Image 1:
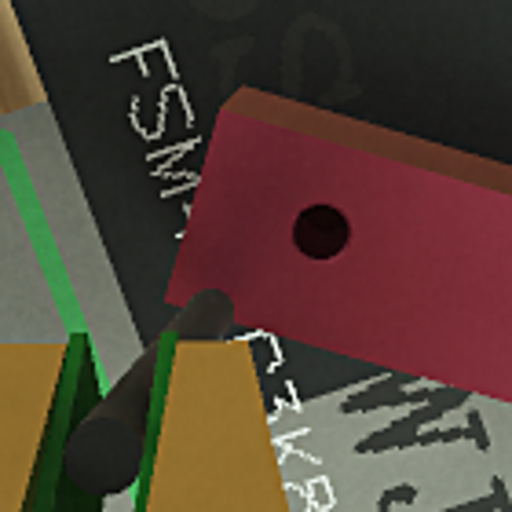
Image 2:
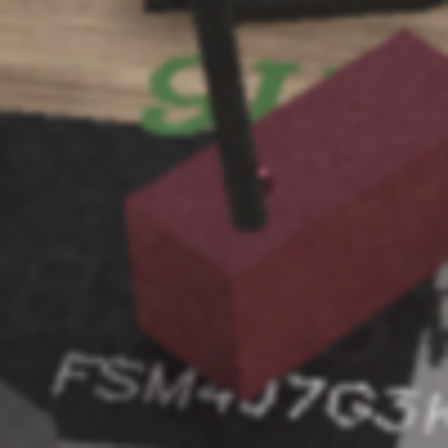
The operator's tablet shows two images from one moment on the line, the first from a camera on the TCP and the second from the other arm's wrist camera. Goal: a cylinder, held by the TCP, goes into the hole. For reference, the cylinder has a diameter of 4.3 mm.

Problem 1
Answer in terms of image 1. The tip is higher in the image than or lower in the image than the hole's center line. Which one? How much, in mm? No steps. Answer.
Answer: lower, 6.3 mm
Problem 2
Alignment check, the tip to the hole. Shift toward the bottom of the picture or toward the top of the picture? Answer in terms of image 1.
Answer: up
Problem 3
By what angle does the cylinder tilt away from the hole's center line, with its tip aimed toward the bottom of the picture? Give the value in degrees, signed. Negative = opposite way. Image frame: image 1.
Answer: 6.1
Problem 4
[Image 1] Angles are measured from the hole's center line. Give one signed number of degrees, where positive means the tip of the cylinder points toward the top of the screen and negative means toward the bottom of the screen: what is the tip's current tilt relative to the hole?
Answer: -6.1
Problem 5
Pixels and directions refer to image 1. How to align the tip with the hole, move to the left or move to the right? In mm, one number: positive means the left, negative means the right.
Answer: -9.7
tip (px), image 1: (210, 312)
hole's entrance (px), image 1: (320, 233)
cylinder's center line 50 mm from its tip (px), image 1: (109, 449)
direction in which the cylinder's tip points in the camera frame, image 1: [-0.01, -0.03, 1.00]
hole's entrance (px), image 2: (249, 184)
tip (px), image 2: (250, 221)
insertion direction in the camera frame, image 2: [0.00, 0.78, 0.63]
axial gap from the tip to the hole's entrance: 4.4 mm
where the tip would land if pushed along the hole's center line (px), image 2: (252, 250)
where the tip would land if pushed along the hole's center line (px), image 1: (216, 299)
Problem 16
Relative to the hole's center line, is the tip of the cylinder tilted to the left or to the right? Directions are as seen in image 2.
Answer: right
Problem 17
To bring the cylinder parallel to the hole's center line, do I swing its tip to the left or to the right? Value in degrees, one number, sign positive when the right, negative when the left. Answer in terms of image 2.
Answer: -4.8
